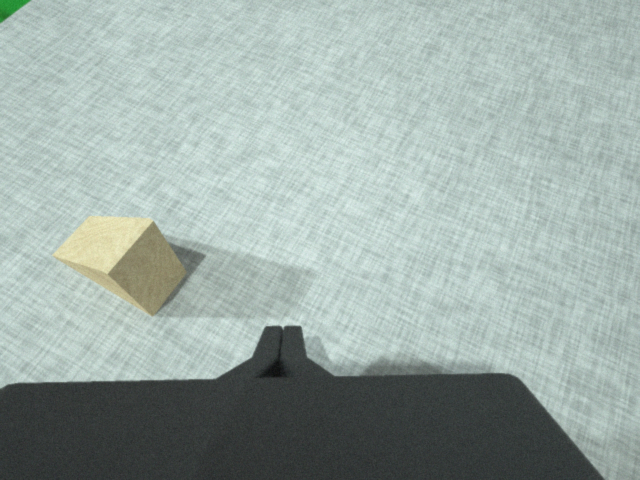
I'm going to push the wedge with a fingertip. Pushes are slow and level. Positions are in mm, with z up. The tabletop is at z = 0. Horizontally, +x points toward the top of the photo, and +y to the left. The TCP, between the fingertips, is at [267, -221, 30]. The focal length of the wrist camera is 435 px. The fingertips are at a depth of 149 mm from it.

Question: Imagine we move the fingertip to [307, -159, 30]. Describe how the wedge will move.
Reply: It slides, and turns counterclockwise by about 15° (seen from above).

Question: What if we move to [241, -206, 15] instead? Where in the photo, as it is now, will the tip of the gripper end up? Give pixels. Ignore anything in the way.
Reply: [238, 430]

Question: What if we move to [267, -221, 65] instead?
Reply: [275, 310]

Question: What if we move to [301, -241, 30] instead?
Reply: [339, 254]
